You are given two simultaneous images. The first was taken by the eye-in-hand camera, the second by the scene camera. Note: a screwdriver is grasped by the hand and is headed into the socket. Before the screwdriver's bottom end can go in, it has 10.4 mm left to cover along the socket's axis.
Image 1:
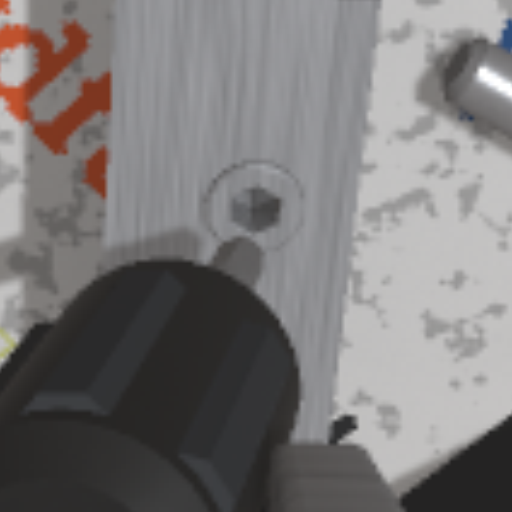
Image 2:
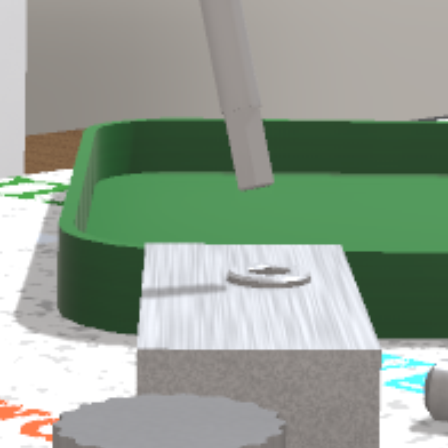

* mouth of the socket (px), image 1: (255, 211)
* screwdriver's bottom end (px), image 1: (241, 257)
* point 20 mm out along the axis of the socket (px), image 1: (263, 305)
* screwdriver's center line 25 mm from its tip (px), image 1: (197, 337)
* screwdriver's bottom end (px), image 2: (256, 188)
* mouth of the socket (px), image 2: (269, 270)
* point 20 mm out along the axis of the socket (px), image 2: (273, 112)
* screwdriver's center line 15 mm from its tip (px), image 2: (233, 70)
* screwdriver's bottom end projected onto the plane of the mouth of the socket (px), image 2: (254, 270)
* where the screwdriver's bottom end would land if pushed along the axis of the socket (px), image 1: (238, 210)
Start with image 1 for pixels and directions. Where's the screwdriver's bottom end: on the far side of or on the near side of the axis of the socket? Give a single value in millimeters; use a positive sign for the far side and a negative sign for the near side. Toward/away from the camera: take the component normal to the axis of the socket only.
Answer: 0
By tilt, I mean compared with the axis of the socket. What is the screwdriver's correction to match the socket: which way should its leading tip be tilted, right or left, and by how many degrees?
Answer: Left, 10 degrees
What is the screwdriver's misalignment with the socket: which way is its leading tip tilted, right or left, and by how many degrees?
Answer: Right, 10 degrees
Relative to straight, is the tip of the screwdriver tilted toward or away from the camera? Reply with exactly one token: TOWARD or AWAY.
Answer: AWAY
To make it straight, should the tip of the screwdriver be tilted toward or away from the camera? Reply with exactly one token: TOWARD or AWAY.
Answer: TOWARD
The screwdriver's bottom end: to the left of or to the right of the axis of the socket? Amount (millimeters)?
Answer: 2 mm left
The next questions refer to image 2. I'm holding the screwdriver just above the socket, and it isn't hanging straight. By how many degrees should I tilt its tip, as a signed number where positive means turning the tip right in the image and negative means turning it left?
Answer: -12°
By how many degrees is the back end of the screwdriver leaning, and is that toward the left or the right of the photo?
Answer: 12°, toward the left.
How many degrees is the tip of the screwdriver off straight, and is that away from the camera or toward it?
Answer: 10°, toward the camera
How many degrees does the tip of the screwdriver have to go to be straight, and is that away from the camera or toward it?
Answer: 10°, away from the camera
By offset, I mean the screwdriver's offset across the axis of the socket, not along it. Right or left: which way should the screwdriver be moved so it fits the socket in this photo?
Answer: right
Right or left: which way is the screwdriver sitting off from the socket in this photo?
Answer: left
